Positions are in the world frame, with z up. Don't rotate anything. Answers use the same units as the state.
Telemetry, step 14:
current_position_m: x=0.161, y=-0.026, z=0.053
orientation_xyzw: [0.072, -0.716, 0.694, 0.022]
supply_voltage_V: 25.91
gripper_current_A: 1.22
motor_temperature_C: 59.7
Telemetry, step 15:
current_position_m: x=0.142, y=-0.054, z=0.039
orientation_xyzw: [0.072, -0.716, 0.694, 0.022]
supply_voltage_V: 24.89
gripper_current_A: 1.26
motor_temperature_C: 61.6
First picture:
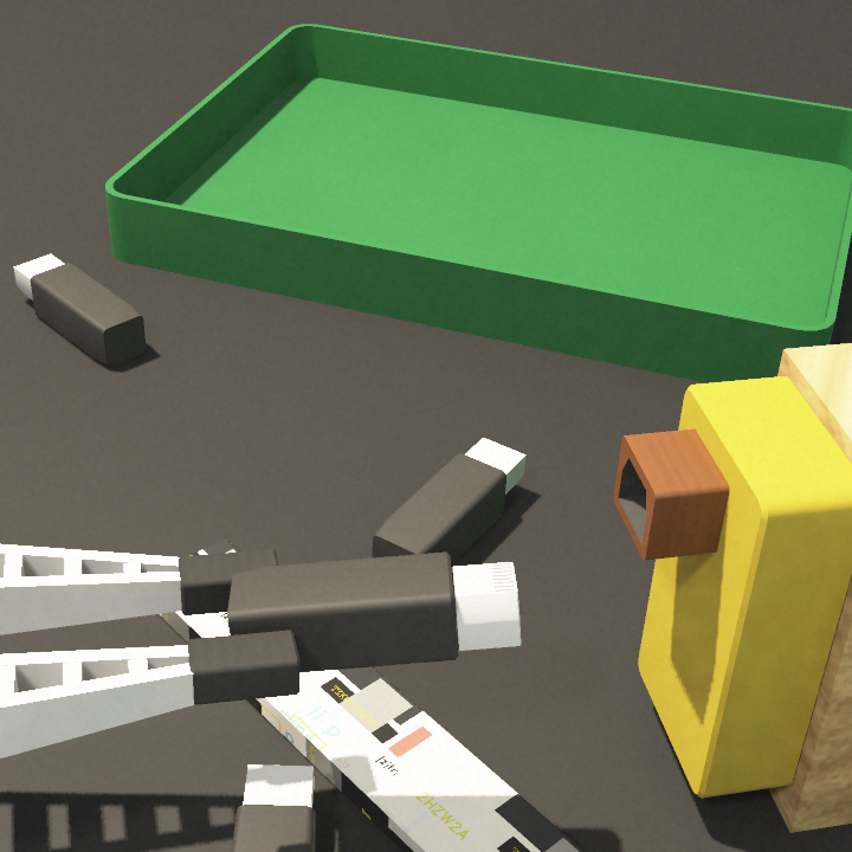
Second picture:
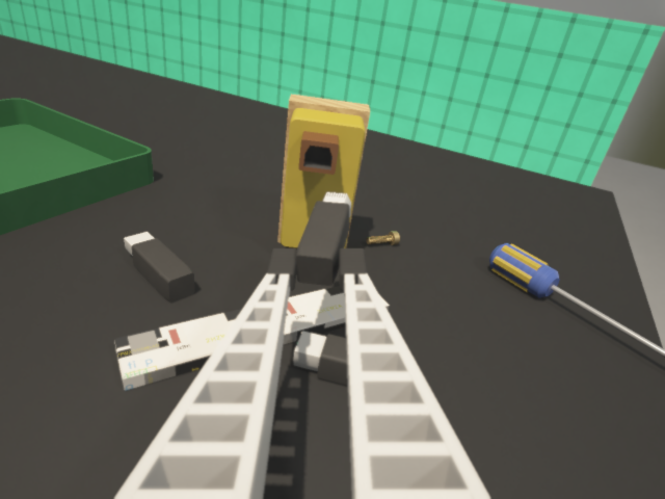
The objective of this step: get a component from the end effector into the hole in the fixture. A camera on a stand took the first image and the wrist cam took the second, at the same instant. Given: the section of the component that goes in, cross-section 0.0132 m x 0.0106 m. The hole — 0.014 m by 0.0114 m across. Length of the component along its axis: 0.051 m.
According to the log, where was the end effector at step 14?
x=0.161, y=-0.026, z=0.053

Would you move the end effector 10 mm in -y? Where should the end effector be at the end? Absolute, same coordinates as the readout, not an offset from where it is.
x=0.142, y=-0.064, z=0.039

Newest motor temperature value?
61.6 C
